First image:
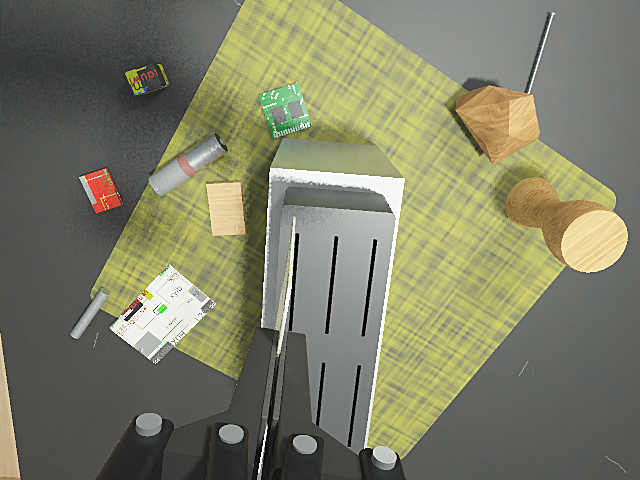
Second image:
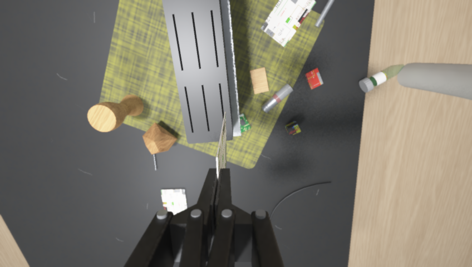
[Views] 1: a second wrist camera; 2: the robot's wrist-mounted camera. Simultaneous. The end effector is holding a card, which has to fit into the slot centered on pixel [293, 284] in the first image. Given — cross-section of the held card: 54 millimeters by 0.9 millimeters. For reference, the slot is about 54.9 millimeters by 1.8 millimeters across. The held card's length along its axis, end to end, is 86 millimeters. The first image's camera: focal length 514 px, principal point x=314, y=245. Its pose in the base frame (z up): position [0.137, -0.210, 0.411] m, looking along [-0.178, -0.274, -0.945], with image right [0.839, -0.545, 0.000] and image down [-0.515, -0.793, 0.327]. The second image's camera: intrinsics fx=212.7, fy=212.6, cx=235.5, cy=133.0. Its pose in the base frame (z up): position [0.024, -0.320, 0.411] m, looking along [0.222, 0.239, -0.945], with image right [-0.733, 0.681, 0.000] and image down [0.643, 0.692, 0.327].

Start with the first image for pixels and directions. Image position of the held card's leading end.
x=284, y=278
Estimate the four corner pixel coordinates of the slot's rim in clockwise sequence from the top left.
x=295, y=234, x=299, y=234, x=291, y=330, x=288, y=330
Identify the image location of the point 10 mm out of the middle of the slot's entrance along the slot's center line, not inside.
x=292, y=292
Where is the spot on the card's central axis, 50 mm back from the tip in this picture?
x=279, y=327
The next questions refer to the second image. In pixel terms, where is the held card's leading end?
x=225, y=137
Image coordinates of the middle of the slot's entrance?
x=222, y=107
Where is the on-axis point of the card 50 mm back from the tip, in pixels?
x=222, y=164
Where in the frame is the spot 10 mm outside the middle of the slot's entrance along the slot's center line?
x=221, y=109
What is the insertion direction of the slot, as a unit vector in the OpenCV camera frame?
[0.00, -0.33, 0.95]
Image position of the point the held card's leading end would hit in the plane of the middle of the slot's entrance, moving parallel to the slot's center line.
x=227, y=124
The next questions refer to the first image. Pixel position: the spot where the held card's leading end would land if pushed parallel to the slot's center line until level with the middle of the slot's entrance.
x=289, y=244
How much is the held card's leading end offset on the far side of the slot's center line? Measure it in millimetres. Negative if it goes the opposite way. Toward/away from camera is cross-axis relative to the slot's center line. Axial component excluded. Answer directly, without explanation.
-21
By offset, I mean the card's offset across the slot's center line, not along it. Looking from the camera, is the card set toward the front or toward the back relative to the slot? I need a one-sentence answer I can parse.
It is set toward the front.
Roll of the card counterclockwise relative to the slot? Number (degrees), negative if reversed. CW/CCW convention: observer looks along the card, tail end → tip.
-5.2
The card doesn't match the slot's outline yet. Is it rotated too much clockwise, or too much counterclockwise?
It's rotated too much clockwise.
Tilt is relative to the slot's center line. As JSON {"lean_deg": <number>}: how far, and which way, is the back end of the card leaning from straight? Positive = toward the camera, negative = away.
{"lean_deg": 4.5}
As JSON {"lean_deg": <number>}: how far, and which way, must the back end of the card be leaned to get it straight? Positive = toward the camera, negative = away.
{"lean_deg": -4.5}
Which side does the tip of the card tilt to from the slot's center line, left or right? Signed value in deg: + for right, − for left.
-0.8
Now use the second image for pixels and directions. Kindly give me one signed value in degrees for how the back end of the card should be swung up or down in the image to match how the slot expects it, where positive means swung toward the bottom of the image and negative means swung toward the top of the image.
-4.6°
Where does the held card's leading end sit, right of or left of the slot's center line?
right
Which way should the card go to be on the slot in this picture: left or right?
left
